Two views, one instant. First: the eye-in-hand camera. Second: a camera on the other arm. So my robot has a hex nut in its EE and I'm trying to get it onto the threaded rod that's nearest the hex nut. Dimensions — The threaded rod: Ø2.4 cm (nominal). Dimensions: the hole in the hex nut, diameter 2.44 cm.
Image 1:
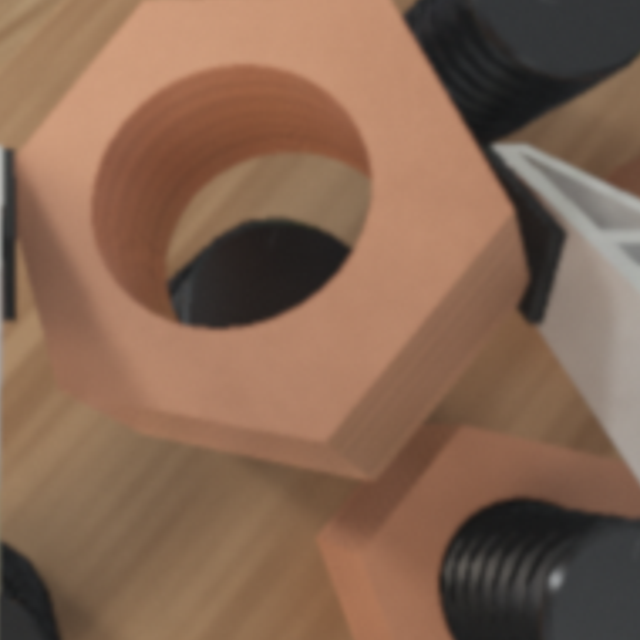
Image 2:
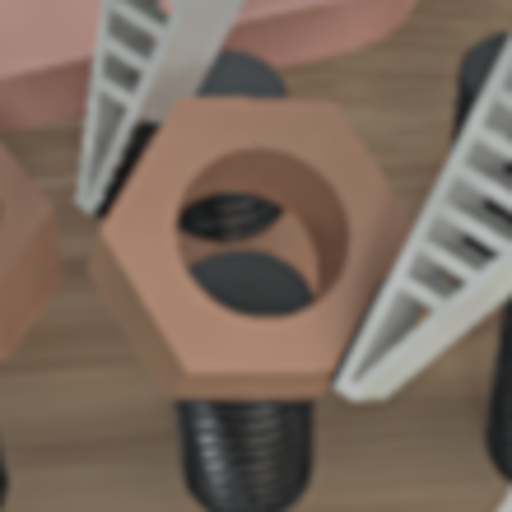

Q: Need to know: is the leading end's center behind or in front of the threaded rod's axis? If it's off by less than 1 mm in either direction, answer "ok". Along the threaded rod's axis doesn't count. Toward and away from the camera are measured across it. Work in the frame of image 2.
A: In front
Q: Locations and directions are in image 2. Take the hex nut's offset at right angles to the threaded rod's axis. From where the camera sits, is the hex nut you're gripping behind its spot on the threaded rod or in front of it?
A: In front
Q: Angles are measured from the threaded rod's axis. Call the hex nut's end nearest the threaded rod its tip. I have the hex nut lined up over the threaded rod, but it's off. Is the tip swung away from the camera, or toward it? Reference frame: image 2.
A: Away from the camera.
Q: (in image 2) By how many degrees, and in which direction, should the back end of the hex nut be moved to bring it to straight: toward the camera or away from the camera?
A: 27°, away from the camera
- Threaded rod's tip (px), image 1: [286, 318]
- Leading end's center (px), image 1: [281, 263]
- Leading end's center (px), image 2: [236, 269]
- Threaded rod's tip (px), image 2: [240, 301]
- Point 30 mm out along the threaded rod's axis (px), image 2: [235, 166]
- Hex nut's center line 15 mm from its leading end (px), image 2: [256, 242]
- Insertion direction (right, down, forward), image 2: [-0.02, 0.67, 0.75]
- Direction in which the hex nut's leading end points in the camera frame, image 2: [-0.23, 0.26, 0.94]
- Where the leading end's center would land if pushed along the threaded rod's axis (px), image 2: [239, 329]
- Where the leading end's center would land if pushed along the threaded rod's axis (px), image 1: [251, 281]
